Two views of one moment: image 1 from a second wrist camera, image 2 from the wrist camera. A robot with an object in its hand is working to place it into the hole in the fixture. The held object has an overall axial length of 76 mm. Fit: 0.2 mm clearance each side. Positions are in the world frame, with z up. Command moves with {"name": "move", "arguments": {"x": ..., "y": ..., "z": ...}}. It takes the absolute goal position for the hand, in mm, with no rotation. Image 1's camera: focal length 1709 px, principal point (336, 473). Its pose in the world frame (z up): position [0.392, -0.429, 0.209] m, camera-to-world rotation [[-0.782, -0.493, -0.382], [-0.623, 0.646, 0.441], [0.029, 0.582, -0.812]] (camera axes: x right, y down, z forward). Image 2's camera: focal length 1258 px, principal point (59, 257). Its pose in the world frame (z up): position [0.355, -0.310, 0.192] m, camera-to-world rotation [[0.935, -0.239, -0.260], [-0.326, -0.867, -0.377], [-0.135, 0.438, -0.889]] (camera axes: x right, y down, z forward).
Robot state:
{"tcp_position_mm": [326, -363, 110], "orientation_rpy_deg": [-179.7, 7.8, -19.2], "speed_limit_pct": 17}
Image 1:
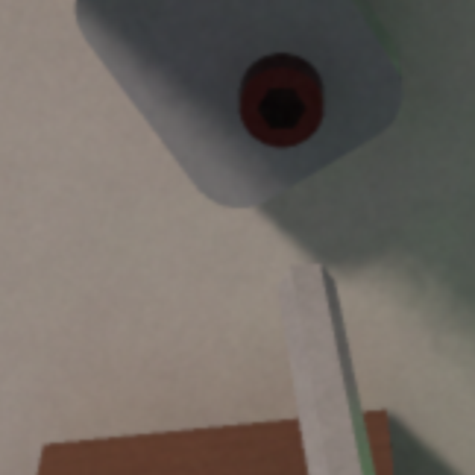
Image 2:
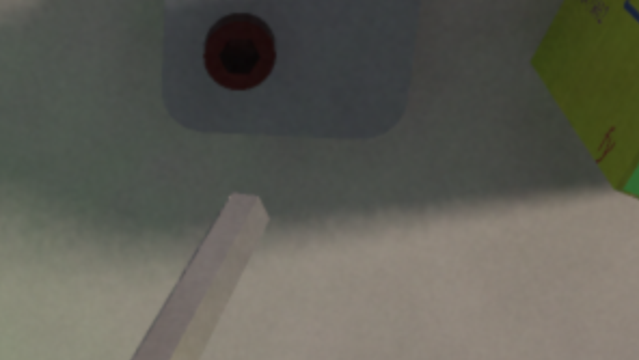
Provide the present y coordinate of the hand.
-363
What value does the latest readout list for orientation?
[-179.7, 7.8, -19.2]
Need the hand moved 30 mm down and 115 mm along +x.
{"name": "move", "arguments": {"x": 441, "y": -363, "z": 80}}
